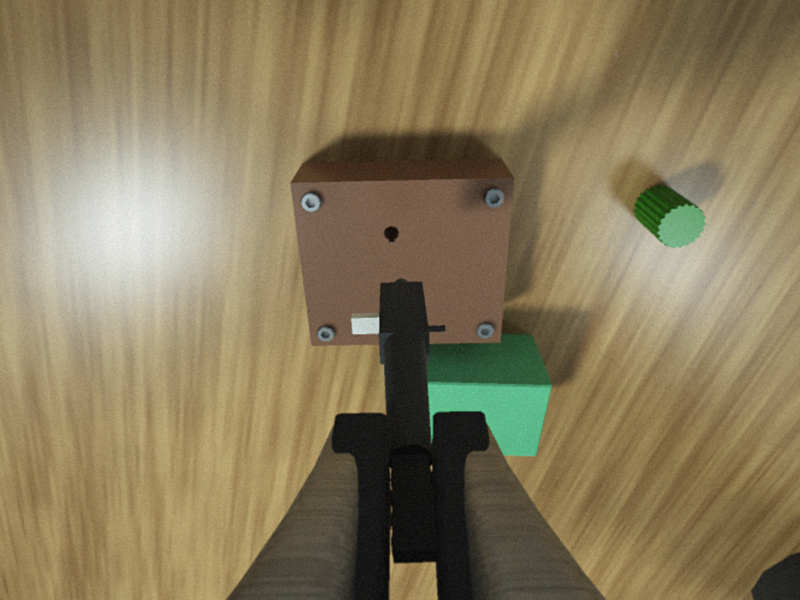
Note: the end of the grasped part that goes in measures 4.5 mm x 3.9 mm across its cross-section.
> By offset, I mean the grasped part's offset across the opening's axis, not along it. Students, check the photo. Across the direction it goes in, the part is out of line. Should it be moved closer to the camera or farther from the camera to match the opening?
Closer

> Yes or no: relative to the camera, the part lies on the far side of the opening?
Yes

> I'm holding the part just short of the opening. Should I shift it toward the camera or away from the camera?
I should shift it toward the camera.

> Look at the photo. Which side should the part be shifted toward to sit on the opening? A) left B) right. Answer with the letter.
A

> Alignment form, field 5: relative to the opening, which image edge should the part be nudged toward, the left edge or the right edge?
Left edge

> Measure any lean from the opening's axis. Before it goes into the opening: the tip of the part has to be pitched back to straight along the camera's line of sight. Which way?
Toward the lens

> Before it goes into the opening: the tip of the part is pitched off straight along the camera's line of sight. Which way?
Away from the lens
